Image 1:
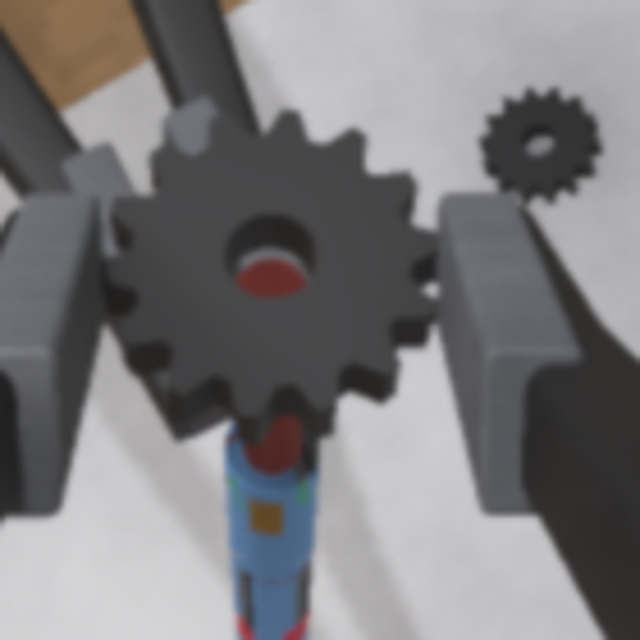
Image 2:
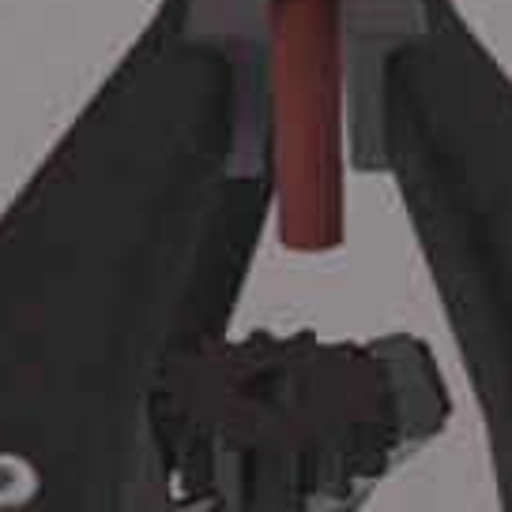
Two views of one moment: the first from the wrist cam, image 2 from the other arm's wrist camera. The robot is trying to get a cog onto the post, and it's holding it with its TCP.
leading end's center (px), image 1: [270, 289]
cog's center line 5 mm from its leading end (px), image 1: [270, 268]
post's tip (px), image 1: [271, 290]
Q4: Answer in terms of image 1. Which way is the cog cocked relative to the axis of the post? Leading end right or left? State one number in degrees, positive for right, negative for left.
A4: 0.0
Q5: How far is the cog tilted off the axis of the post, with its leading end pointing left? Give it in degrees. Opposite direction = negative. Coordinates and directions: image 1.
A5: 0.0
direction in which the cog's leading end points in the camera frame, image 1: [0.01, 0.48, 0.88]
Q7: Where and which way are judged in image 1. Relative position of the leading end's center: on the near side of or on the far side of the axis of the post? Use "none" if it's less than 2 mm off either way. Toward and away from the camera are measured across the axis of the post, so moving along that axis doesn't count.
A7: near side
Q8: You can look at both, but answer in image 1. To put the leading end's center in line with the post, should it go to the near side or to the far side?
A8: far side
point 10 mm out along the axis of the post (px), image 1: [271, 252]
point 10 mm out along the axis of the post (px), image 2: [312, 312]
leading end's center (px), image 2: [273, 386]
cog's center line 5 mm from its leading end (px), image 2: [273, 420]
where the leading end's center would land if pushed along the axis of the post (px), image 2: [268, 204]
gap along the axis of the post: 25.9 mm
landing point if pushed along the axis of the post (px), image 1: [271, 386]
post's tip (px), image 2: [311, 238]
